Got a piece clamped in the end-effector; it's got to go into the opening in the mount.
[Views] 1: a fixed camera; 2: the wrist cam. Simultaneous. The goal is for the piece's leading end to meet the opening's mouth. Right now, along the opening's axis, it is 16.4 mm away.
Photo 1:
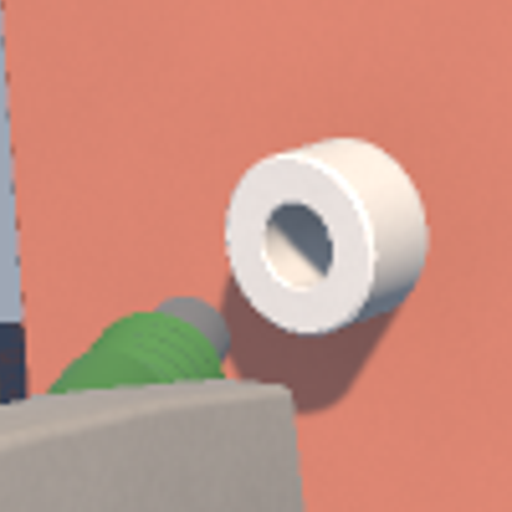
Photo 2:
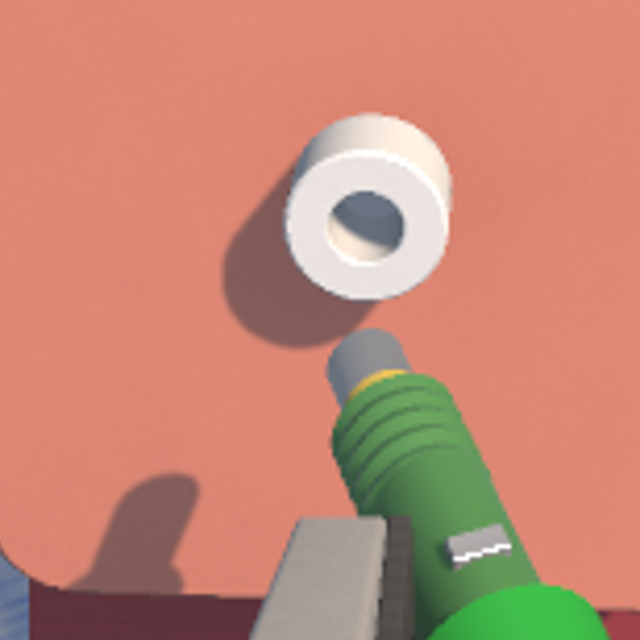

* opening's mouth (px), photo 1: (296, 246)
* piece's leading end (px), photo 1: (189, 334)
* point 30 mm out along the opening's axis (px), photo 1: (65, 322)
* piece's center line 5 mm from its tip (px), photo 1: (171, 357)
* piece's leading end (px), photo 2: (363, 359)
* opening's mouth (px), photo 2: (365, 228)
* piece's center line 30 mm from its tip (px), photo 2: (478, 616)
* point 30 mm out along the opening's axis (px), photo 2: (336, 408)
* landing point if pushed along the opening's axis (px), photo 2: (377, 265)
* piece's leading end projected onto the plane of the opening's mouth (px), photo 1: (309, 292)
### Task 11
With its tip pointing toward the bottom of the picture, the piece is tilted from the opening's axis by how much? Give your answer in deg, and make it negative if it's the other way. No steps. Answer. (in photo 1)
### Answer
-15
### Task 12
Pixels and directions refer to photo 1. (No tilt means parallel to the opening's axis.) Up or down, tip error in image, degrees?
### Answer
Up 15°
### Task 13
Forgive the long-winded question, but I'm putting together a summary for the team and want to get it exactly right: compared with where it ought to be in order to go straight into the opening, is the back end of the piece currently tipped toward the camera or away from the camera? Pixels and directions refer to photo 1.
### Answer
Toward
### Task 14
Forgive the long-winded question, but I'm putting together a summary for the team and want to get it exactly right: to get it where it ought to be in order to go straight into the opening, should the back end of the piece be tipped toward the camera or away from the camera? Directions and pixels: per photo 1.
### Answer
Away
